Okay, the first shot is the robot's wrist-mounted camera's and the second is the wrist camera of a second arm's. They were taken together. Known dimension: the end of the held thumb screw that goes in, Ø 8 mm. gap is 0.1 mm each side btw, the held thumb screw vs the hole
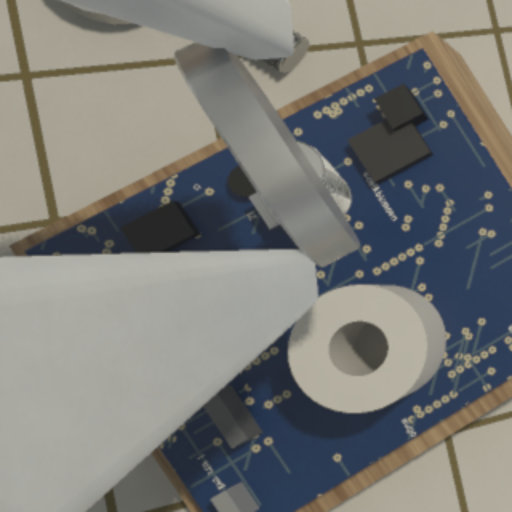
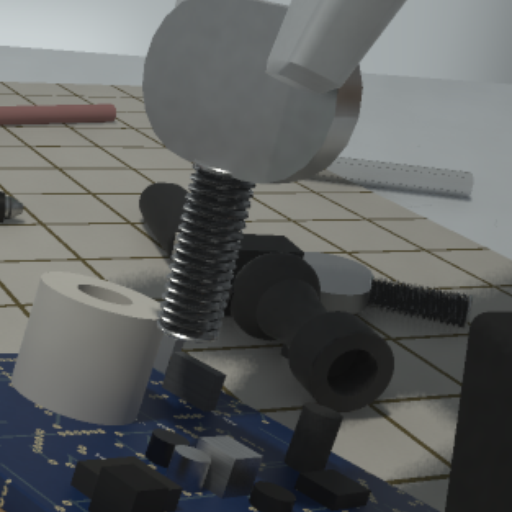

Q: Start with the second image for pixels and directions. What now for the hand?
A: Tilt the held thumb screw's rear end 5 degrees to the right and 6 degrees away from the viewer, pivoting on its tip. Move the held thumb screw 11.7 mm to the left and 19.5 mm away from the viewer. Then push it straight in.
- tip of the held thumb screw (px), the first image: [322, 199]
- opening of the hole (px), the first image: [358, 348]
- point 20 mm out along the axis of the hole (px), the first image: [315, 359]
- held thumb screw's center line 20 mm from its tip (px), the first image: [292, 172]
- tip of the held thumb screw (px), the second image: [186, 331]
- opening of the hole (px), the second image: [105, 294]
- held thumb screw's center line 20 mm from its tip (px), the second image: [223, 177]
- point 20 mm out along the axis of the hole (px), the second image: [146, 160]
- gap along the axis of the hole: 2.9 mm
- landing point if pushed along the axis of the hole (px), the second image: [179, 352]
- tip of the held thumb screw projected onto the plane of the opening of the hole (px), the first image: [328, 200]
